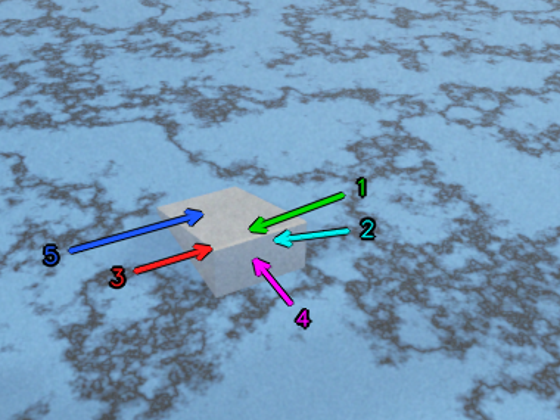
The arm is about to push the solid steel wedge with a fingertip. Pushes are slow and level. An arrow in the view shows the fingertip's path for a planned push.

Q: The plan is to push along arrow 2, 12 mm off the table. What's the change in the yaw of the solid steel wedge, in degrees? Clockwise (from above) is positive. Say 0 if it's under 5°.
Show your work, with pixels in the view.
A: The push goes from (347, 231) to (277, 240).
In the view, it goes mostly left.
The center of mass is at (235, 234). Projected to the push's height, it's at (235, 228).
The push's line passes below the center of mass.
Pushing left, below the center of mass, turns it clockwise.
Answer: 20
